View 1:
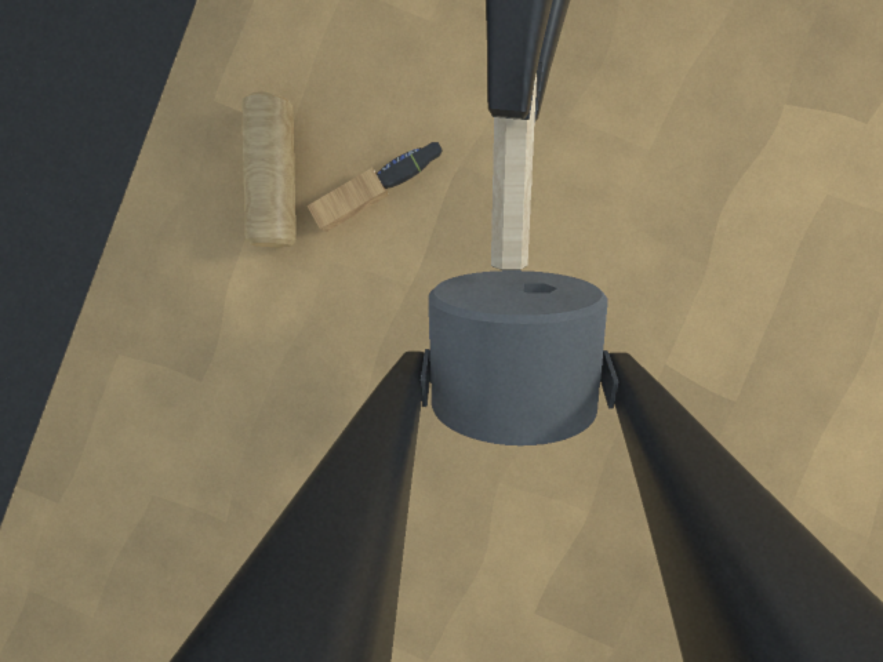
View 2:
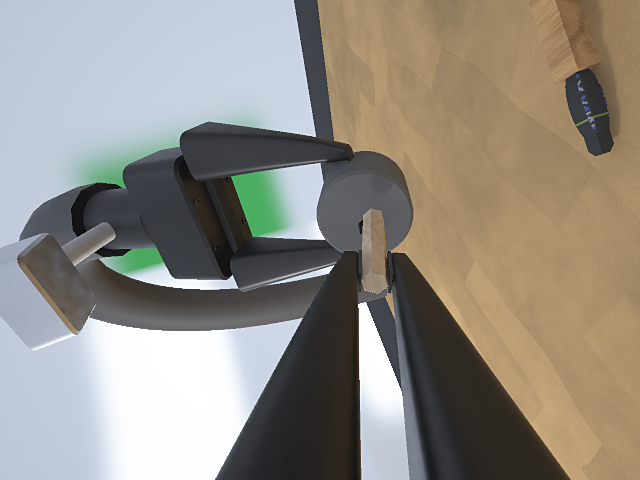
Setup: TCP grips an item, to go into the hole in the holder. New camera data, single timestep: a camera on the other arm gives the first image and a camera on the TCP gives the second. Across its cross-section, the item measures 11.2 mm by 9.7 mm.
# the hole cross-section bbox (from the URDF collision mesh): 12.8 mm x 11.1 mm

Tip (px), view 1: (509, 266)
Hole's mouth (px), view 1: (536, 288)
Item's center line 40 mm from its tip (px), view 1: (514, 125)
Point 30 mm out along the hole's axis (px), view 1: (540, 184)
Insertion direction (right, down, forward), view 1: [0.01, 0.94, 0.34]
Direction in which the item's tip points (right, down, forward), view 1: [0.00, 0.94, 0.35]
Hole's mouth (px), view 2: (368, 227)
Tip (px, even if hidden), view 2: (373, 217)
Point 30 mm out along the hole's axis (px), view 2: (369, 255)
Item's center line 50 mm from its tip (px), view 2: (374, 271)
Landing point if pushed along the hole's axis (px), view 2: (373, 212)
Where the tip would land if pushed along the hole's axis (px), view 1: (508, 285)
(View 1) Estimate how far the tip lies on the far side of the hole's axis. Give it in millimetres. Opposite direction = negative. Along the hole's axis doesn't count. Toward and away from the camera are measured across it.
3.0
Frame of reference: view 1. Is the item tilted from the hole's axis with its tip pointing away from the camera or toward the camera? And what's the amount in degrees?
Away, 1°
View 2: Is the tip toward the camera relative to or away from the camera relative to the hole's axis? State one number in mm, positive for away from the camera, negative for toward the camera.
-8.5
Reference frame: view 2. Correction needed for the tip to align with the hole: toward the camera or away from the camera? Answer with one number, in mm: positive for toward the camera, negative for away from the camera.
-8.5
